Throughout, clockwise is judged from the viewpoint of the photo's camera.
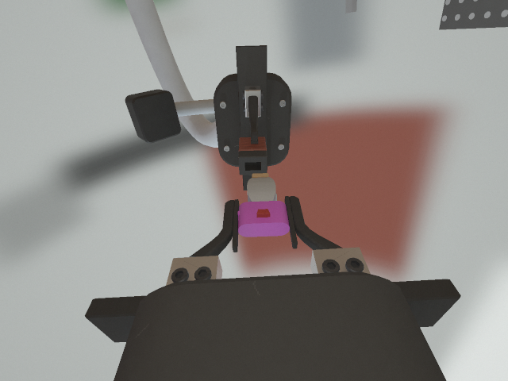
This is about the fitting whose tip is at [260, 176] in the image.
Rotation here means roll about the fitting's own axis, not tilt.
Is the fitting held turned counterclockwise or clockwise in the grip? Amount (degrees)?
clockwise, 2°
